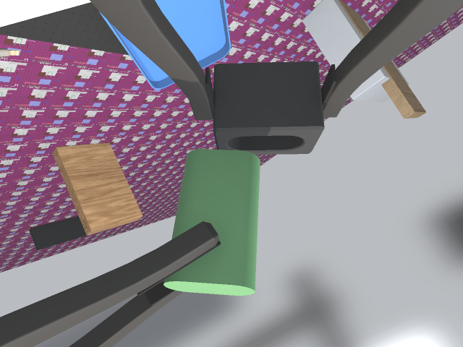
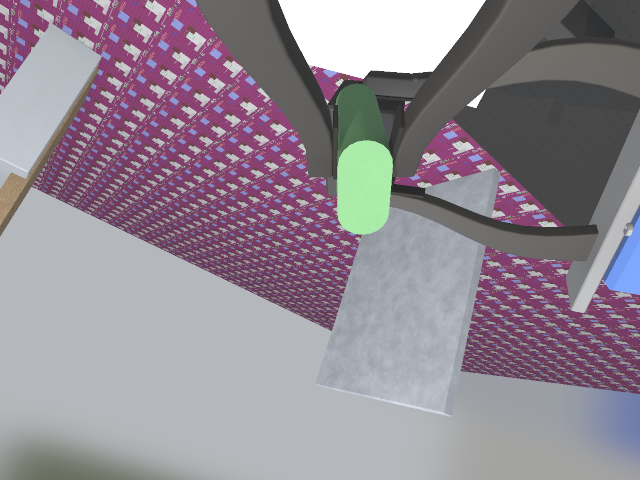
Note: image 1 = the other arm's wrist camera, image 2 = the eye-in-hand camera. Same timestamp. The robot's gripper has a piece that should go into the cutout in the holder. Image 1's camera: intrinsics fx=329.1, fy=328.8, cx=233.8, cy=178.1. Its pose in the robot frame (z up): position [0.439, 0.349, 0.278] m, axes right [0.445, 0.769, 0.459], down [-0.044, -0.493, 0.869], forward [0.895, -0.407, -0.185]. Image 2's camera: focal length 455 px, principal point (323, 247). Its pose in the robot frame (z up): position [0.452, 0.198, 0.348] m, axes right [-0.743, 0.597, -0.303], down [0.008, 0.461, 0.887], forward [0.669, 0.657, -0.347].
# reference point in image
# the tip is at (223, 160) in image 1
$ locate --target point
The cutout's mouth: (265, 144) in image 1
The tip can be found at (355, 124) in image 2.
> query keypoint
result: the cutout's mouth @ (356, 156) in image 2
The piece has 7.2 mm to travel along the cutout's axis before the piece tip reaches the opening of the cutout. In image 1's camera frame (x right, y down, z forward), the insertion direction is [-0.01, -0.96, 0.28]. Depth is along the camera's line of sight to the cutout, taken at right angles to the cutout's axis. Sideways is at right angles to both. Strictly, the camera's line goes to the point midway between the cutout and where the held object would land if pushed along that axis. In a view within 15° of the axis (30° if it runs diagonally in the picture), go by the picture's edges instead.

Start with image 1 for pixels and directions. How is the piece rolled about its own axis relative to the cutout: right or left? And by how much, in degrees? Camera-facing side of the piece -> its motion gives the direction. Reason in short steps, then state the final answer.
Across its tip, its midline runs from (187, 159) to (259, 162)
Matched to the cutout, that would run from (187, 159) to (259, 162)
So it's rolled about 0°
Answer: 0 degrees

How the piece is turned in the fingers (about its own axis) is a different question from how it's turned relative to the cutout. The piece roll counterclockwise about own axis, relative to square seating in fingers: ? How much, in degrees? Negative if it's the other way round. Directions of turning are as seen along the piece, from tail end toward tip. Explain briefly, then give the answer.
Across its tip, its midline runs from (187, 159) to (259, 162)
Square in the fingers, that would run from (187, 159) to (259, 162)
So it's rolled about 0°
Answer: 0

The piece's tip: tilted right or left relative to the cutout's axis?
Right

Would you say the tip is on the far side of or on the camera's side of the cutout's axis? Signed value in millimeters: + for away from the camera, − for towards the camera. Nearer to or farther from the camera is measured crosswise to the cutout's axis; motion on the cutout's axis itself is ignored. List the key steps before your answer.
Image 1: tip at (223, 160), cutout at (265, 144)
Image 2: tip at (355, 124), cutout at (356, 156)
Let g be the gap along the axis, d the offset away from image 1's camera, and s the offset to the right in image 1
s ≈ -17.3 mm
In image 1 it looks 5.9 mm out along the axis: 0.93 g + 0.37 d + 0.03 s = 5.9
In image 2 it looks -5.2 mm across the axis (right is positive): -0.94 d + 0.35 s = -5.2
Solving: g = 7.3 mm, d = -0.9 mm
Answer: -0.9

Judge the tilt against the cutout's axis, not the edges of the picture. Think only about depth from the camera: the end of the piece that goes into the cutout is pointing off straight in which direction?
Away from the camera

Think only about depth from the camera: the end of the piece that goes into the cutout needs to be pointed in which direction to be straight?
Toward the camera
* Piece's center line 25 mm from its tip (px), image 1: (217, 216)
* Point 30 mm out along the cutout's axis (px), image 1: (267, 216)
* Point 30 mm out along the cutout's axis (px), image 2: (338, 196)
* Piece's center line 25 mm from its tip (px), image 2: (359, 152)
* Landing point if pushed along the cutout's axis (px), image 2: (359, 116)
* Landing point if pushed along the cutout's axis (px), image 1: (223, 144)
